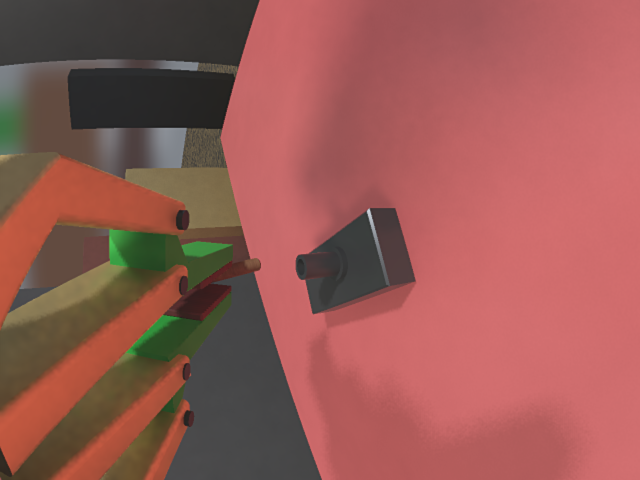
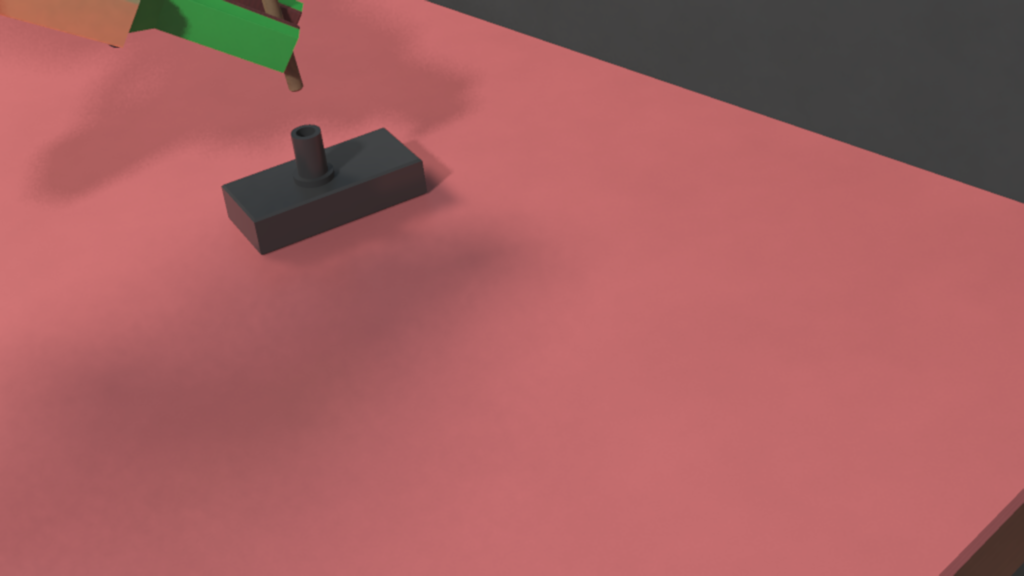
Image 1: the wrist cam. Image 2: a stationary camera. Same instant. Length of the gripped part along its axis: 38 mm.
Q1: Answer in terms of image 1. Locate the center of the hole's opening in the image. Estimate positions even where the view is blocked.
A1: [300, 267]

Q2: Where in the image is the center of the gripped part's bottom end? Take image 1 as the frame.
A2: [259, 263]

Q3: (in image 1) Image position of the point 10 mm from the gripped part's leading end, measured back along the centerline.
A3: [236, 269]

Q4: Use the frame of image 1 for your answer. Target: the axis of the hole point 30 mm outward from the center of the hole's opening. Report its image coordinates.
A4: [233, 273]

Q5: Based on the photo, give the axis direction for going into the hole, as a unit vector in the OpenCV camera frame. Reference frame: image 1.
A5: [0.87, -0.06, 0.49]

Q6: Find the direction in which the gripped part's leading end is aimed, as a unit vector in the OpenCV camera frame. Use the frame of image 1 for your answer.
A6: [0.80, -0.19, 0.56]

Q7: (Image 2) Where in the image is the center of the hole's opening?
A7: [305, 131]

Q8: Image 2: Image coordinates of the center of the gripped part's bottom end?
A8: [296, 89]

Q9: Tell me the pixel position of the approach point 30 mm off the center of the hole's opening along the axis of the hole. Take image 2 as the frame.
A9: [291, 57]

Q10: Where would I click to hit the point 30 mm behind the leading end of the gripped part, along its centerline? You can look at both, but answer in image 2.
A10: [273, 10]

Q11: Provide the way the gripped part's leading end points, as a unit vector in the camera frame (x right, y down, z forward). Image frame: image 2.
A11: [0.22, 0.86, 0.46]

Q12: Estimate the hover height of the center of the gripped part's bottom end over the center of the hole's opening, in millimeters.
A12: 19 mm

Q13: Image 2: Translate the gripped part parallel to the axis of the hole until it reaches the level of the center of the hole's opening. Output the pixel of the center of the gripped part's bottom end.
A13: [305, 136]

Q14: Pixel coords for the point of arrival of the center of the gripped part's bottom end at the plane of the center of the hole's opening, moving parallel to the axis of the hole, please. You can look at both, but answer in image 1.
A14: [300, 259]

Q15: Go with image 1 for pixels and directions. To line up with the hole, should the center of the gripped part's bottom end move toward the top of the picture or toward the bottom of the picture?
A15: down

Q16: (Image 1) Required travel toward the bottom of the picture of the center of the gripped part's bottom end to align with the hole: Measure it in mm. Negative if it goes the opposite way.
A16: +3

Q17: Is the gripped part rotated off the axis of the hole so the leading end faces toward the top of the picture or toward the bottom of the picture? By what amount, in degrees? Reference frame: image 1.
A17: up, 8°

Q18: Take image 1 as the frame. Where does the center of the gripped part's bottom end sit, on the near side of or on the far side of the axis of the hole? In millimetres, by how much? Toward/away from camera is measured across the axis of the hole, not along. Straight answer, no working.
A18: 0 mm

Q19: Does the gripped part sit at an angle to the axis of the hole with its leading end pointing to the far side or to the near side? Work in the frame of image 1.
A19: far side
